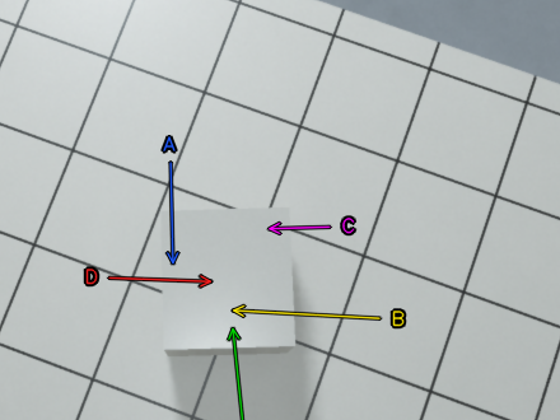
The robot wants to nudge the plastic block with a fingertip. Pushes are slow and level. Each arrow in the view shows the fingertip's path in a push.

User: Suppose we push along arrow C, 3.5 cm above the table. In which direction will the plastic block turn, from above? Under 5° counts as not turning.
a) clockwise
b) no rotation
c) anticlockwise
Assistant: c
